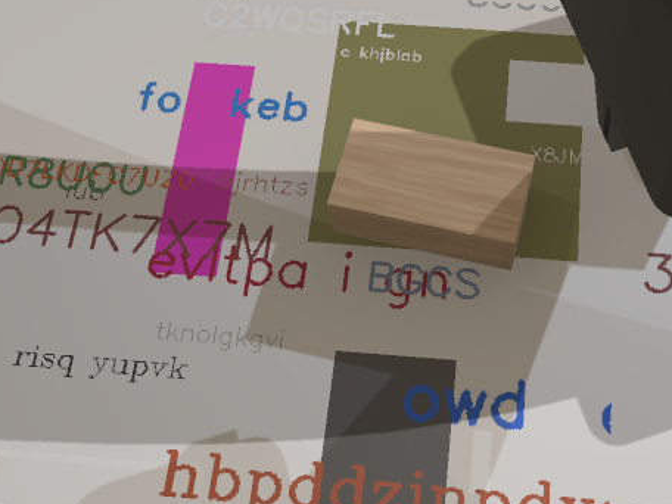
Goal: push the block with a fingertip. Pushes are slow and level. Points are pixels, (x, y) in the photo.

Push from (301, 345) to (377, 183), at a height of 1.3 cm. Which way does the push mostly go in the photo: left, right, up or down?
up

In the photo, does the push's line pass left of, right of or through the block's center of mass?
Left of it

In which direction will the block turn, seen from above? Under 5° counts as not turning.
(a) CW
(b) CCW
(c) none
a
